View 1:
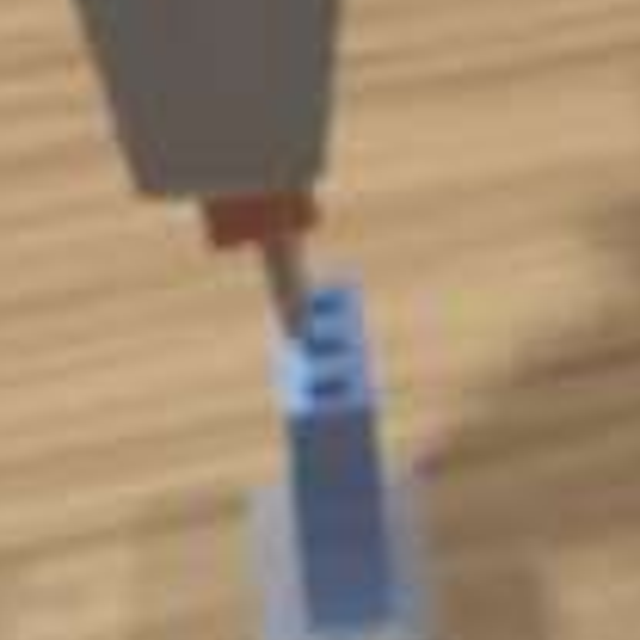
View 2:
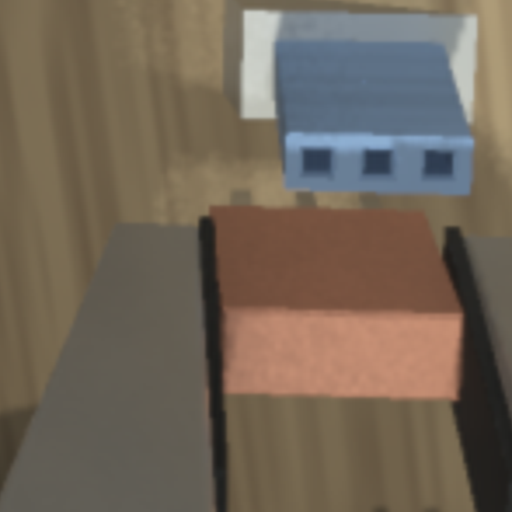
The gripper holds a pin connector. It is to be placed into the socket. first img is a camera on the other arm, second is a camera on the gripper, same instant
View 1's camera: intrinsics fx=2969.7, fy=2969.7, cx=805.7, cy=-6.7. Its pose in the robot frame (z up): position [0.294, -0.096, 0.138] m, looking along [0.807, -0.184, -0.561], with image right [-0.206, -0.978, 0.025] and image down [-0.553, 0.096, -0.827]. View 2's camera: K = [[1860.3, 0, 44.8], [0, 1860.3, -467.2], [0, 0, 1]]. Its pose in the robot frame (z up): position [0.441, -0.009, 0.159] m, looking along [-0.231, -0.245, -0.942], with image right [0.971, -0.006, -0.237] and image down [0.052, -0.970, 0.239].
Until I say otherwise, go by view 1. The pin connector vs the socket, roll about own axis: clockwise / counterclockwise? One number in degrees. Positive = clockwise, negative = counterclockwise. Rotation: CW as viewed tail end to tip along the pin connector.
+0.7

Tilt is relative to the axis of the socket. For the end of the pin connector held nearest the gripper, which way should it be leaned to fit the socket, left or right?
right

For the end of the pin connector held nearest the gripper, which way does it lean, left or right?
left

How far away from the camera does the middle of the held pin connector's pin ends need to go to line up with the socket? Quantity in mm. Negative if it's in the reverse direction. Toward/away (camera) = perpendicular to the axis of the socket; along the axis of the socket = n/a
+7
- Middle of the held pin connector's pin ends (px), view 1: [295, 293]
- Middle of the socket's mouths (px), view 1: [322, 343]
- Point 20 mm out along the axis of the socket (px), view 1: [295, 47]
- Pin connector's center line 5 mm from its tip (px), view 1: [274, 218]
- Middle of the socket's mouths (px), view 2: [378, 163]
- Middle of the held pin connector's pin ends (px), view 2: [304, 200]
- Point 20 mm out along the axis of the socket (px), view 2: [410, 319]
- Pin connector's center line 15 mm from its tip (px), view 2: [326, 292]
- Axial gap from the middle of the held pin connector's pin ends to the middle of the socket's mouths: 7 mm
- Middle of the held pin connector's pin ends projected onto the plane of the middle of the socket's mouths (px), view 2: [297, 147]
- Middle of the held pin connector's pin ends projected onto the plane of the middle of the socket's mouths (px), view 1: [306, 403]

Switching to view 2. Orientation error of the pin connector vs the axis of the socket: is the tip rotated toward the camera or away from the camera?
Away

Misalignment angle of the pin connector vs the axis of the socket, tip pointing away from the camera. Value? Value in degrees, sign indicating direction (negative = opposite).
+8.7

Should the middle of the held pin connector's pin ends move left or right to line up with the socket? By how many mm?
Right, 6 mm
